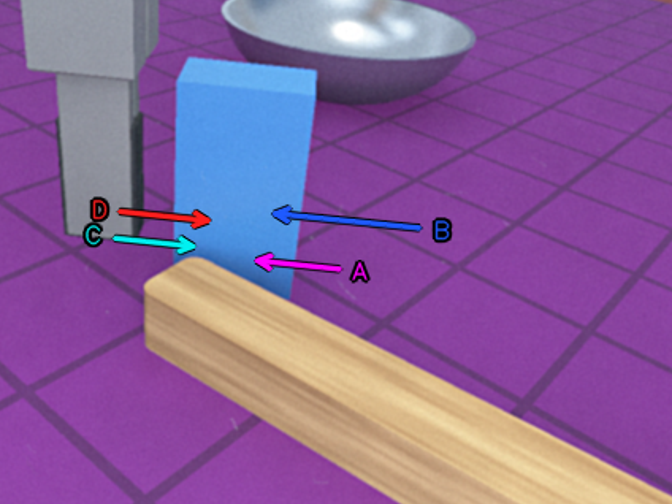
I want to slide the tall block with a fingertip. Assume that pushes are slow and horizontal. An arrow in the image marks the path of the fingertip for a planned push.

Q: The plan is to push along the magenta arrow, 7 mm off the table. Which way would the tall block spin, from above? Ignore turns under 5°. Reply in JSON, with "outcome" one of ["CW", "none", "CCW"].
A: {"outcome": "none"}
